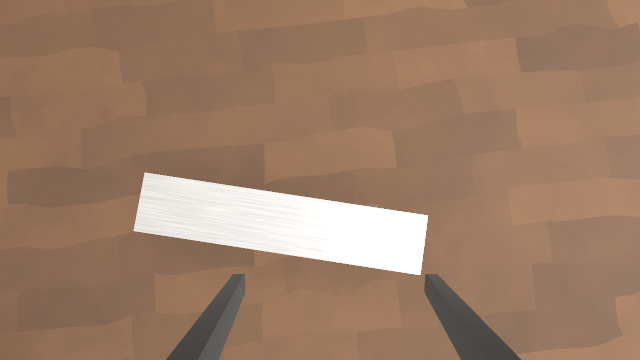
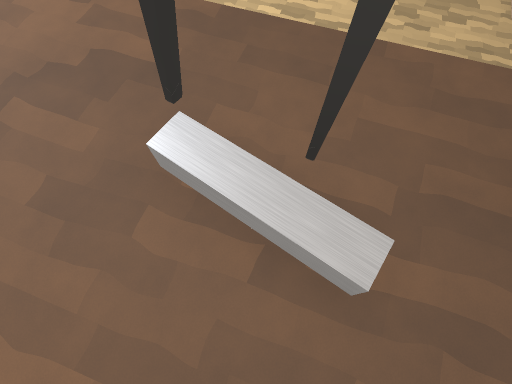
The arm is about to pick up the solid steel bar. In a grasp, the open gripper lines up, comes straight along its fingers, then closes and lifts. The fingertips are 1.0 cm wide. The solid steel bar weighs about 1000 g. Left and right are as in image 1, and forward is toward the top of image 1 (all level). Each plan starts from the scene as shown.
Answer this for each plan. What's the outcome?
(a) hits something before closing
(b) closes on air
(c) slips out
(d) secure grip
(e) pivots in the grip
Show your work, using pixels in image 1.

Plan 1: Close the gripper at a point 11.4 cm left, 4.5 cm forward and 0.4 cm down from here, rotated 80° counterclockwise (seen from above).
Open fingertips: (92, 277) and (130, 108)
Their height above the table: 3.3 cm
Way in: clear.
Between the pads: nothing. They close 1.0 cm to the side of it.
Answer: b

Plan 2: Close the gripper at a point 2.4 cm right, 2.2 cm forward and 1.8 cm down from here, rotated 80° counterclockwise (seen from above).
Open fingertips: (363, 315) and (388, 156)
Their height above the table: 1.9 cm
Way in: clear.
The fingers overlap it by 1.1 cm from their tips.
Width at the pads: 3.0 cm
Once gripped, the pads press on it head-on.
Weight: about 1000 g
Center of mass: (283, 221)
That's more twist than the pads can resist.
Answer: e
